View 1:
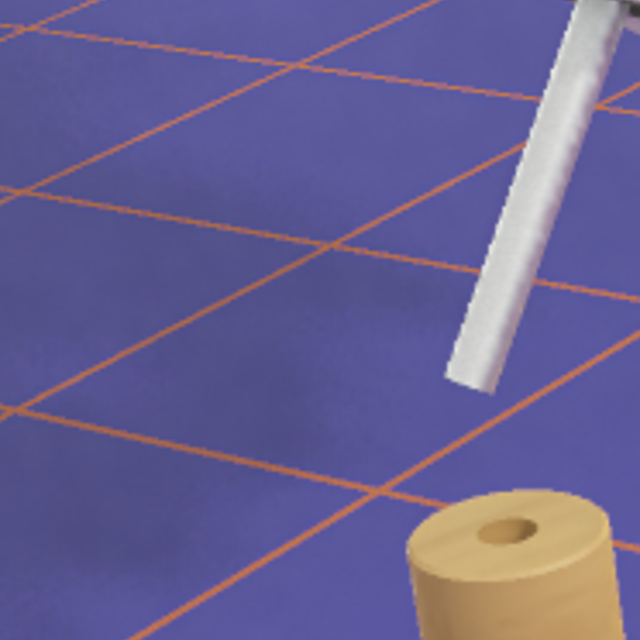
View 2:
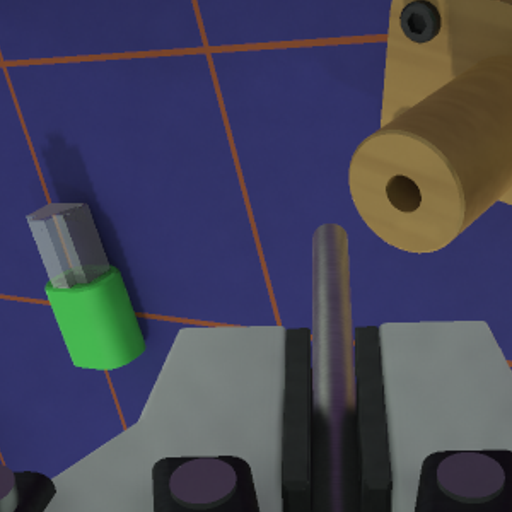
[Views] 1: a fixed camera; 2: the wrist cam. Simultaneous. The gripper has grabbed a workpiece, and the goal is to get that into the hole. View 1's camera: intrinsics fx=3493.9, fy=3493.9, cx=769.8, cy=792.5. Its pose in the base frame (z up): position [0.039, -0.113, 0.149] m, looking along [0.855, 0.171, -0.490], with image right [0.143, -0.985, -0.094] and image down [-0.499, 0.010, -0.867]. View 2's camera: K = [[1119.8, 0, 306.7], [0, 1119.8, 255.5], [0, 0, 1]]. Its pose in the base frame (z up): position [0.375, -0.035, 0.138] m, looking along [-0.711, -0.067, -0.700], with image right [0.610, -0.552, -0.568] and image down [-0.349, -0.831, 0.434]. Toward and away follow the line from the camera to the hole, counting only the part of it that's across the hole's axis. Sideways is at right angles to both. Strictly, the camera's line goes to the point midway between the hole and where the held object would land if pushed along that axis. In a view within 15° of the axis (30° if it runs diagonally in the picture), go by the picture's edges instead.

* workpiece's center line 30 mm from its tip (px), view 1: (598, 18)
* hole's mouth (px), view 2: (403, 193)
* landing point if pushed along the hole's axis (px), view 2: (390, 192)
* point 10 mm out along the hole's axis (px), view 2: (359, 227)
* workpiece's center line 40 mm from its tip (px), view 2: (336, 474)
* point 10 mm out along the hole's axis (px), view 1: (490, 417)
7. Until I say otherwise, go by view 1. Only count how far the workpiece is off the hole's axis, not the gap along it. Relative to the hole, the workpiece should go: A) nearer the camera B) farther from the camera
B
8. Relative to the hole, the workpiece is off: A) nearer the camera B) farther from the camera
A
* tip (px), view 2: (330, 238)
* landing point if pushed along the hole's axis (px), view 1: (491, 540)
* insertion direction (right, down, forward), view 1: [0.09, 0.87, 0.49]
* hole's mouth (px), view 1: (507, 531)
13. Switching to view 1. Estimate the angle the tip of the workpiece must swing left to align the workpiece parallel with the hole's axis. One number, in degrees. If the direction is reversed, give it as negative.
-28
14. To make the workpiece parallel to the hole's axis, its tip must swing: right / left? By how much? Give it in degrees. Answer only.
right, 28°
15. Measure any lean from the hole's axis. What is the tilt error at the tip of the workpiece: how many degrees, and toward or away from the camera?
21° toward the camera
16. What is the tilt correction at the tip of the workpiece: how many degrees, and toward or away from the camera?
21° away from the camera
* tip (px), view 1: (468, 385)
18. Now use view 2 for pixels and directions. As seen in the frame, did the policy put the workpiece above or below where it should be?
Above
